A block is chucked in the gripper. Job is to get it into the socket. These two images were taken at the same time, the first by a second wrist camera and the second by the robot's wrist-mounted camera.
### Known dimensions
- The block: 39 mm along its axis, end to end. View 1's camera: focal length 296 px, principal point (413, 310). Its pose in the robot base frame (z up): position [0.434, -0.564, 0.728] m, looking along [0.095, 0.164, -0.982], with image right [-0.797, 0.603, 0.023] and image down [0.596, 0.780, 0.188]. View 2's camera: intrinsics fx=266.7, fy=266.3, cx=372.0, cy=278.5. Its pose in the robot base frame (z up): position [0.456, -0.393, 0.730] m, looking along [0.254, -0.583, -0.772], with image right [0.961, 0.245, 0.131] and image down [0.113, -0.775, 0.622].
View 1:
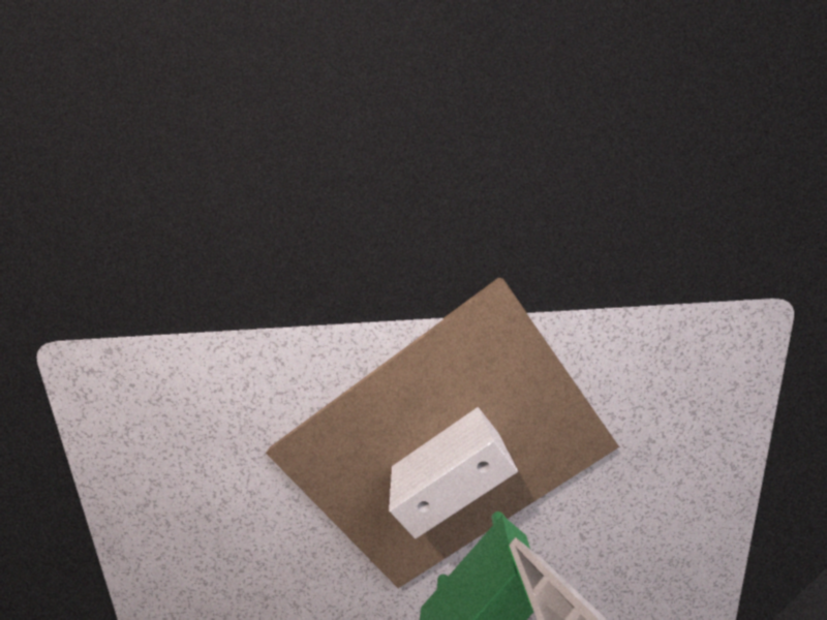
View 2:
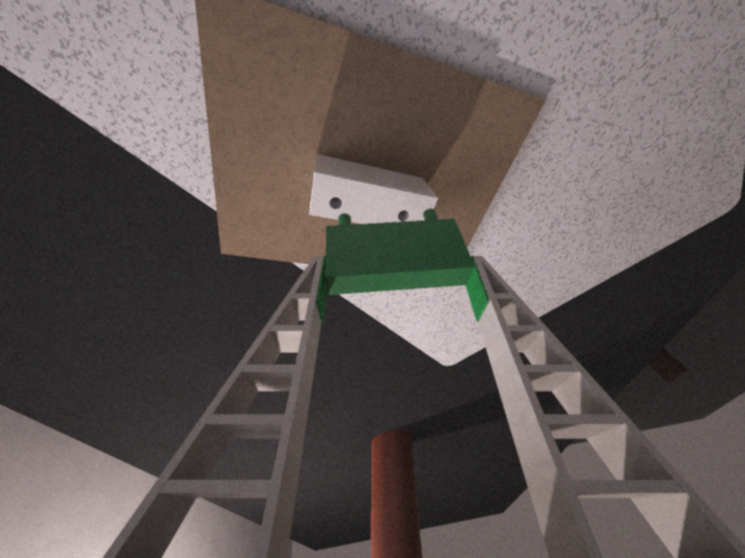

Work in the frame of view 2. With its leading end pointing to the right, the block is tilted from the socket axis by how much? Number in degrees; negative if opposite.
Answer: 6
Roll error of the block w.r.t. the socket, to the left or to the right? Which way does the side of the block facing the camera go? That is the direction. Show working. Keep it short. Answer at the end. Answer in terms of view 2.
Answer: Across its leading end, its midline runs from (338, 217) to (434, 212)
Matched to the socket, that would run from (338, 206) to (430, 222)
So it's rolled about 16° to the left
Final answer: left
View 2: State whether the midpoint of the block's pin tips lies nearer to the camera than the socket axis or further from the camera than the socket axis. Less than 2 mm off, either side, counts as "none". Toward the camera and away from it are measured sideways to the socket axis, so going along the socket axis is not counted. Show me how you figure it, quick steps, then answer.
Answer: View 2: leading end at (387, 215), socket at (370, 209)
View 1: leading end at (470, 548), socket at (453, 486)
Let g be the gap along the axis, d the offset away from view 2's camera, and s the offset to the right in view 2
s ≈ 7.0 mm
In view 2 it looks 4.5 mm out along the axis: 0.43 g + 0.9 d - 0.05 s = 4.5
In view 1 it looks 24.9 mm out along the axis: 0.67 g - 0.39 d + 0.63 s = 24.9
Solving: g = 26.4 mm, d = -7.2 mm
Final answer: nearer
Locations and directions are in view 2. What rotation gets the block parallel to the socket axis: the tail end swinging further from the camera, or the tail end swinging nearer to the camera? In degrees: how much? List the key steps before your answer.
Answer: If it were straight, the block would be seen about 27° from end-on
It's seen about 40° from end-on
Its tail end leans 40 - 27 = 13° further from the camera, so its leading end points nearer to the camera
Final answer: nearer, 13°
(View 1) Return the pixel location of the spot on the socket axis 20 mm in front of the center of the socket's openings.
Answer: (459, 519)
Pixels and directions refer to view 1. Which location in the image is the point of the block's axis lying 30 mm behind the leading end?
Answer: (475, 616)
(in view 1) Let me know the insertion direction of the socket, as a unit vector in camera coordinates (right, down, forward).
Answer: [-0.02, -0.19, 0.98]
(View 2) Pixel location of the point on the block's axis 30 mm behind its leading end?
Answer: (396, 263)
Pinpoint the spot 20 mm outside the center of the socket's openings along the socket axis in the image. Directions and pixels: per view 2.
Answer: (375, 226)
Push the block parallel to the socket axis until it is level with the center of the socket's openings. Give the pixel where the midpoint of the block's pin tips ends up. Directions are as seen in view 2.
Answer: (378, 193)
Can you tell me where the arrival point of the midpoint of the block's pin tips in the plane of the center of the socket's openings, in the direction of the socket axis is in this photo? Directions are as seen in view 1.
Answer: (460, 501)
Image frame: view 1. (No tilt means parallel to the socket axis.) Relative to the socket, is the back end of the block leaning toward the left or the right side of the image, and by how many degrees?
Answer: Toward the left side, 7 degrees
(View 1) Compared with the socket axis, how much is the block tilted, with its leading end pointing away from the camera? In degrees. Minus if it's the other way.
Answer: 12
